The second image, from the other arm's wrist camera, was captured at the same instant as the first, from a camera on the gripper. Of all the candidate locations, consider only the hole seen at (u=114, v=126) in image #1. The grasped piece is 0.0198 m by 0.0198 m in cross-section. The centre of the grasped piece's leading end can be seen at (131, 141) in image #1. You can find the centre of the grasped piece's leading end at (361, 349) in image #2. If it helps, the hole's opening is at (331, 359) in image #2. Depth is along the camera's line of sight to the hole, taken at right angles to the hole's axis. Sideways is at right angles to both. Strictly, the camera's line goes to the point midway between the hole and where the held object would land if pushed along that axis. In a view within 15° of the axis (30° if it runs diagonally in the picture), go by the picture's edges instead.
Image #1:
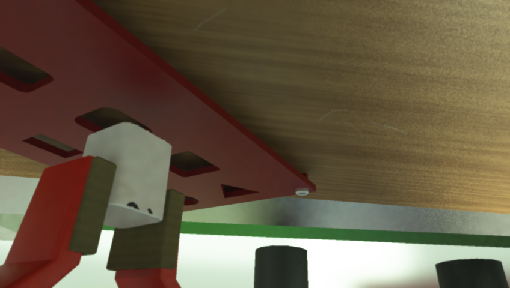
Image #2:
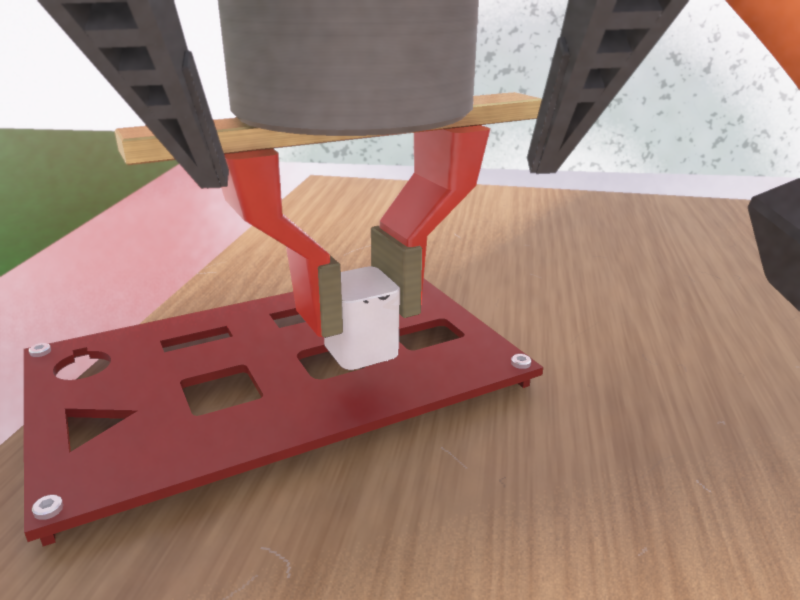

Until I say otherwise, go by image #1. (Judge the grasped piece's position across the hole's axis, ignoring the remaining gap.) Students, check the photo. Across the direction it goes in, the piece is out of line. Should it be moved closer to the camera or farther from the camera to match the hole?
Farther
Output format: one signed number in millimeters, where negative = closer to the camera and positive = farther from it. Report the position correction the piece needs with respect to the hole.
16
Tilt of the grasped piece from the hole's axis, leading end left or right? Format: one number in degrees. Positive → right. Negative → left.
-1
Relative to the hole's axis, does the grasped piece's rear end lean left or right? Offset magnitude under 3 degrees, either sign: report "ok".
ok
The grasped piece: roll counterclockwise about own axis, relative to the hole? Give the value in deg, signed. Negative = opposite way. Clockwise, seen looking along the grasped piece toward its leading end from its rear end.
0
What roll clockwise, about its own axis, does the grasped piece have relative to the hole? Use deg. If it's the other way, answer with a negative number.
0
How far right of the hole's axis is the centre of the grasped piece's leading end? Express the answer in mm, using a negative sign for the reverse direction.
+6
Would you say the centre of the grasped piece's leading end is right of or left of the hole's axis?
Right
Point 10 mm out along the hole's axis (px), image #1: (107, 151)
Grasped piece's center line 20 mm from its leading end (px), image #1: (119, 203)
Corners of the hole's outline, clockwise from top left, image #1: (68, 119), (109, 104), (156, 132), (118, 144)
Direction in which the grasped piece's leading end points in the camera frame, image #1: [0.00, -0.88, 0.47]
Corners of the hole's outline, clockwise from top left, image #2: (293, 352), (347, 338), (372, 366), (314, 382)
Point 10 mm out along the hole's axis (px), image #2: (330, 334)
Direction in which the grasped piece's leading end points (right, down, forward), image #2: [-0.01, 0.87, 0.49]
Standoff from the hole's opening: 12 mm
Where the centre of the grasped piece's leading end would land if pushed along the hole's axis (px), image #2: (361, 379)
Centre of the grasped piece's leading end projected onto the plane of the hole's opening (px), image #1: (138, 109)
